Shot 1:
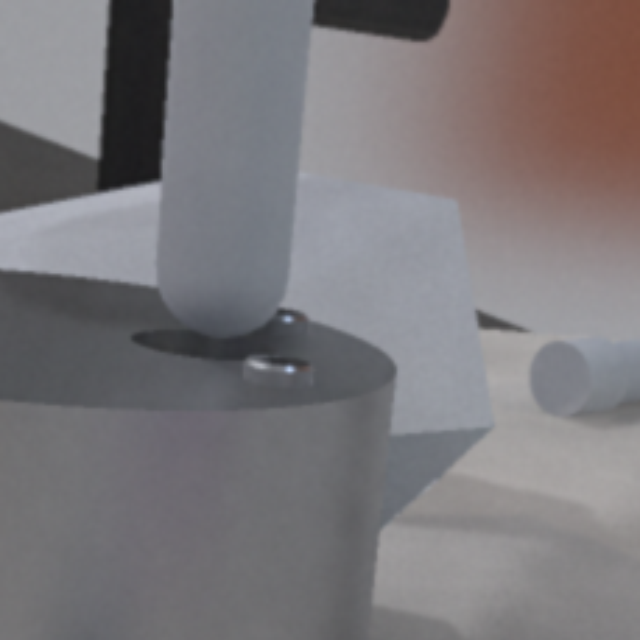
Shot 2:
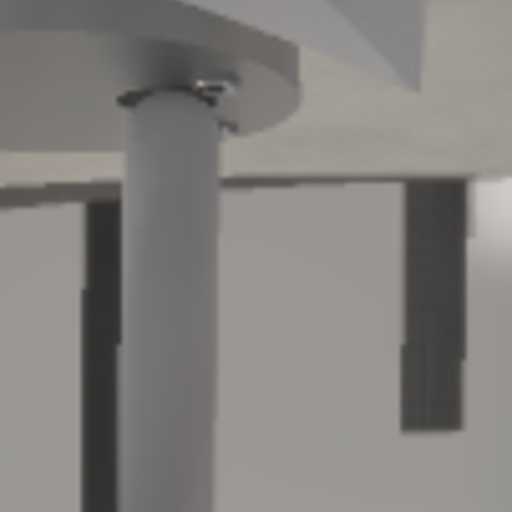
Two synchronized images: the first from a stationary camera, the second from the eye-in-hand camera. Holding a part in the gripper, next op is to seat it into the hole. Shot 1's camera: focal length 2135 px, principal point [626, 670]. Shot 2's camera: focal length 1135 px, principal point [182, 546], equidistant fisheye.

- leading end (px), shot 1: [217, 335]
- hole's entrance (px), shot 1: [205, 345]
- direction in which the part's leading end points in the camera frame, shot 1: [-0.14, 0.94, 0.30]
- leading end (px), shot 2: [172, 92]
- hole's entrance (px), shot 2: [167, 101]
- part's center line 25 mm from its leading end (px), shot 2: [169, 277]
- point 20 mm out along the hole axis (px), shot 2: [164, 243]
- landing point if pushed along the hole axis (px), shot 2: [172, 91]
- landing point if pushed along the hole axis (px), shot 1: [217, 336]
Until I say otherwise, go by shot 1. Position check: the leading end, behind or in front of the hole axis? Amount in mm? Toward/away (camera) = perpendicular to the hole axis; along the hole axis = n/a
5 mm behind
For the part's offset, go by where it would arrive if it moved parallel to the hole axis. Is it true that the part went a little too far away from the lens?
Yes
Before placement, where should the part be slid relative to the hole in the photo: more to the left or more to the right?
It should be slid more to the left.
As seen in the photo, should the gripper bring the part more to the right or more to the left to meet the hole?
It should bring it more to the left.
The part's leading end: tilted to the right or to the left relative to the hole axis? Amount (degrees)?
0°
